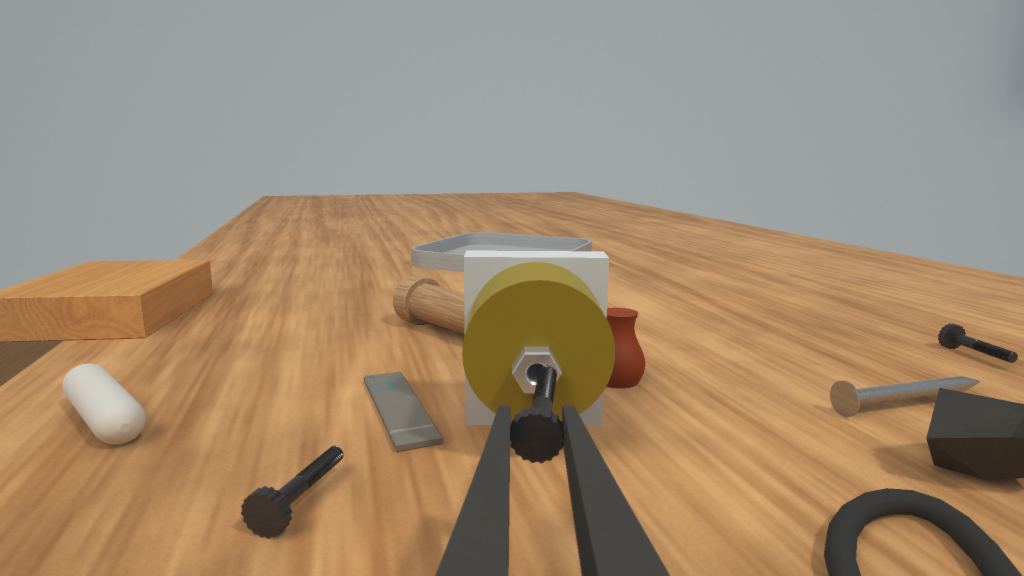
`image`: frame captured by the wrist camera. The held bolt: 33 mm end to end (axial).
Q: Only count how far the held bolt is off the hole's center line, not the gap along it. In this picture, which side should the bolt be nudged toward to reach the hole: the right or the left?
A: It should be nudged toward the left.
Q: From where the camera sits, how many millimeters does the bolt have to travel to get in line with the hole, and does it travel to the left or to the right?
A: 3.0 mm, to the left
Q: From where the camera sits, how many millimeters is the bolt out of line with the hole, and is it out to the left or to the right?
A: 3.0 mm, to the right
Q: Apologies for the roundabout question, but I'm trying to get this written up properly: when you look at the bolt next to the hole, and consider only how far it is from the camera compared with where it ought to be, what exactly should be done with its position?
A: Move it farther from the camera
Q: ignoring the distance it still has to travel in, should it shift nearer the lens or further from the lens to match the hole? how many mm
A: further from the lens, 3.0 mm
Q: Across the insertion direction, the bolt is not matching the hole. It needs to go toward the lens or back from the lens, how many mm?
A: Back from the lens, 3.0 mm.
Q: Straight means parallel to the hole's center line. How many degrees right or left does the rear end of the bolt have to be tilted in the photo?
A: 8° right.
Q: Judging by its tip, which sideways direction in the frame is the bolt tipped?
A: Right
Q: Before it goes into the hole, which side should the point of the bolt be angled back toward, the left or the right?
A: It should be angled back toward the left.
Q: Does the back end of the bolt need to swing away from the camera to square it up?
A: No
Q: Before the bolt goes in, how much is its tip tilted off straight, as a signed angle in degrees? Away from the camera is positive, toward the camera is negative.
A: -3°
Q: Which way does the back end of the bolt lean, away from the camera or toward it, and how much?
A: Away from the camera, 3 degrees.
